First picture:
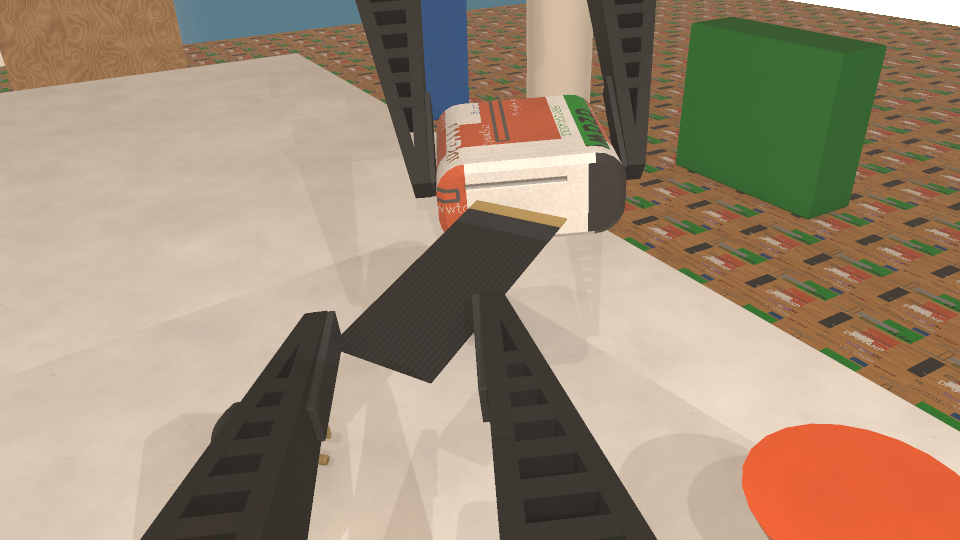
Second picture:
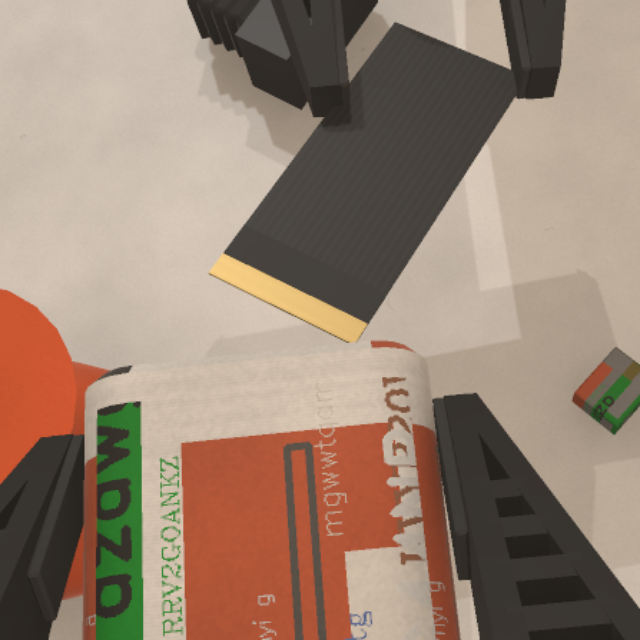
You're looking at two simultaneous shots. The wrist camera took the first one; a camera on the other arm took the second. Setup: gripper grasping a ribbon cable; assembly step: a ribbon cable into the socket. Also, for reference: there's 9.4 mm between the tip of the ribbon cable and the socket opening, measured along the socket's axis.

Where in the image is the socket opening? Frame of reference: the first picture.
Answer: (516, 183)

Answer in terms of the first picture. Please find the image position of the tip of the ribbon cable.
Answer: (520, 209)

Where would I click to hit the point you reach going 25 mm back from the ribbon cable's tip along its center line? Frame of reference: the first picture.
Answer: (467, 267)

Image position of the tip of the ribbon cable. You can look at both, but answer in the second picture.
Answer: (280, 308)

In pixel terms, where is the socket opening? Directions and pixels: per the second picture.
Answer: (282, 360)

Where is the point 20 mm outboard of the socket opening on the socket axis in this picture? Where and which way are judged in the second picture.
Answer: (274, 237)

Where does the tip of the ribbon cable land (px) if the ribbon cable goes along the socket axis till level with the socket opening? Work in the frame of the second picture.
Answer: (283, 367)

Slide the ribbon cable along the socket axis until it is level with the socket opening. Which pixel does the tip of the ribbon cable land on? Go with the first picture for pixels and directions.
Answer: (516, 192)

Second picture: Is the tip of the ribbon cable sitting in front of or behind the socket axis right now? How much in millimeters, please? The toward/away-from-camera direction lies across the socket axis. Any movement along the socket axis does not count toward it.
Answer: 2.6 mm behind

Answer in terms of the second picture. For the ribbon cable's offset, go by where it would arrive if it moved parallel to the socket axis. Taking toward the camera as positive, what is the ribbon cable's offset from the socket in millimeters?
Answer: -2.6 mm

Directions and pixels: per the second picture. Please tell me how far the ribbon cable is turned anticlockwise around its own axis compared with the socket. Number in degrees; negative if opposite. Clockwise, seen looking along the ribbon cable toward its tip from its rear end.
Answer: +2

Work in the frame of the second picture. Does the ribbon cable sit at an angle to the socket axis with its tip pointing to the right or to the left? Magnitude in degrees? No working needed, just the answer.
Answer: 35 degrees left

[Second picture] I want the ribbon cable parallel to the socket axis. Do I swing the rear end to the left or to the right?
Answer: left

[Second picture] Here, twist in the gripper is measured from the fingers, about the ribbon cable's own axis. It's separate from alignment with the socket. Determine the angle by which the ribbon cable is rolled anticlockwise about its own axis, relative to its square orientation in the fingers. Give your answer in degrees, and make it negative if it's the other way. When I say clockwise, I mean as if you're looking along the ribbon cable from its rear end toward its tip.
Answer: +2

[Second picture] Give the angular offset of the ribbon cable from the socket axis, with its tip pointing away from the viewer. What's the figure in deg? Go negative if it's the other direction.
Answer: -3

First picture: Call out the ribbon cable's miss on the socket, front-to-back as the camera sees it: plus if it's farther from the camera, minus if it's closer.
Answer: +2.6 mm

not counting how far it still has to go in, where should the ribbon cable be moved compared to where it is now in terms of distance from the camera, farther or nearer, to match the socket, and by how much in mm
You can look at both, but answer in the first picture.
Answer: nearer, 2.6 mm
